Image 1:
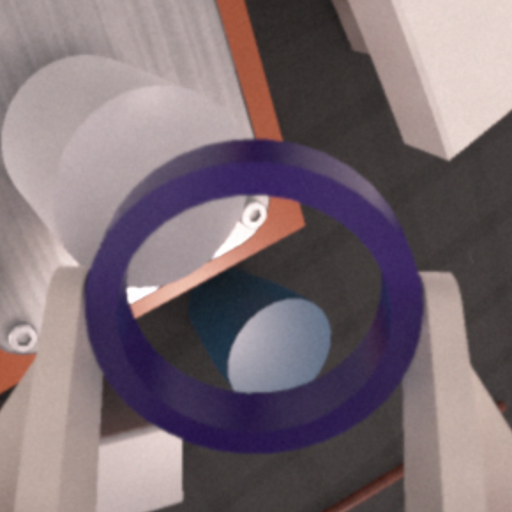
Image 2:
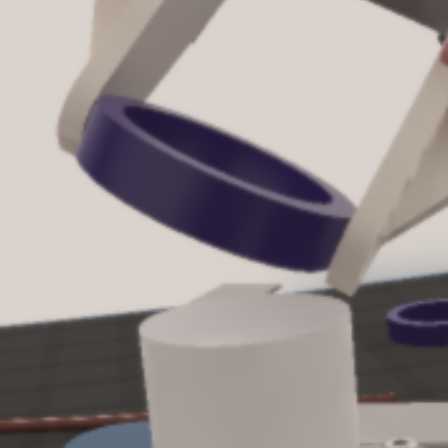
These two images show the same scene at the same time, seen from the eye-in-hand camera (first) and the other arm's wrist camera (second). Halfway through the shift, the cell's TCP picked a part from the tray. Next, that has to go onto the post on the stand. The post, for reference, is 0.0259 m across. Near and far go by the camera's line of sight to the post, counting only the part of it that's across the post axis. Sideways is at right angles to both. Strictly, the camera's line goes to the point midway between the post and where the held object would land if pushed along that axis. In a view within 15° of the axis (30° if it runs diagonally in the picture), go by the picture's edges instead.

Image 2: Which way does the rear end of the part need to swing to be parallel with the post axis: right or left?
Left
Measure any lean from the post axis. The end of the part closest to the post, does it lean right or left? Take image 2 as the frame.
It leans left.
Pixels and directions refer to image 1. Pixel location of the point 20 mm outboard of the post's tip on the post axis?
(232, 247)
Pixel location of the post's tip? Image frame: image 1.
(155, 190)
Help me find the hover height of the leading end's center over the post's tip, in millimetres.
12.6
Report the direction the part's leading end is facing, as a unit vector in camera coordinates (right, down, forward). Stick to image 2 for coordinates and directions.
[-0.39, 0.90, 0.19]
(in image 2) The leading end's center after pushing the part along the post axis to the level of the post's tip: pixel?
(214, 301)
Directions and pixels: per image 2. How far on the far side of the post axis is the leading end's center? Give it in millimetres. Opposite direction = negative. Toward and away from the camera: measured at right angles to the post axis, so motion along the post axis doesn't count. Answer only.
11.0
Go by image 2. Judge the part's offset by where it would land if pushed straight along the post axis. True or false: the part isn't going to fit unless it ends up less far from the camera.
True
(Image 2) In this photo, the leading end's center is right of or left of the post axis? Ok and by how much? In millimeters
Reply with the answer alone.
3.5 mm left
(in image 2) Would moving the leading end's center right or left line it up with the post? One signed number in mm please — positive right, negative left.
3.5
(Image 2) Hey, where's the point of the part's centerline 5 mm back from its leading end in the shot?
(220, 172)
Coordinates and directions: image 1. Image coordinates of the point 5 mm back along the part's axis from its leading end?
(253, 311)
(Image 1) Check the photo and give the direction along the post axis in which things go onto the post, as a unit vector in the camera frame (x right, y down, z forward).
[-0.49, -0.38, 0.78]
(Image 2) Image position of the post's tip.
(244, 317)
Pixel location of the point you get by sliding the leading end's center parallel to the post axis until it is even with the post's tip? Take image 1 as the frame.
(206, 251)
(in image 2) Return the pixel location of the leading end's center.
(205, 207)
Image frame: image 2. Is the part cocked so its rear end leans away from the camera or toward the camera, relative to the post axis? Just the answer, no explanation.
Toward
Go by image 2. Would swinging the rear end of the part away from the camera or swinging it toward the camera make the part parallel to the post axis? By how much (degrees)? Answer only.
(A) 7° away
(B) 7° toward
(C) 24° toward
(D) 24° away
A
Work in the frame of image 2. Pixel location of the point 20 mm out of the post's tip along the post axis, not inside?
(228, 154)
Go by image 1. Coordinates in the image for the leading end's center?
(254, 289)
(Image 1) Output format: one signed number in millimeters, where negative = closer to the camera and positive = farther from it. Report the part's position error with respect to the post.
11.4
